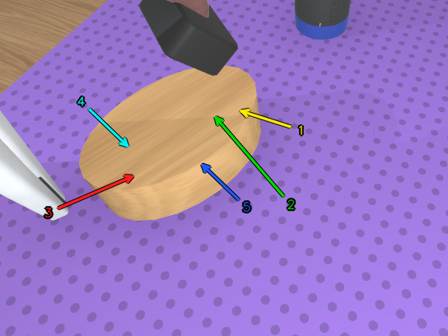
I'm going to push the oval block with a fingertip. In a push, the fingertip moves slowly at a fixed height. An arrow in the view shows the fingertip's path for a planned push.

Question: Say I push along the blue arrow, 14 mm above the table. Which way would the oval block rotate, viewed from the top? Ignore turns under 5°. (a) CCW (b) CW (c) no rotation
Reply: c
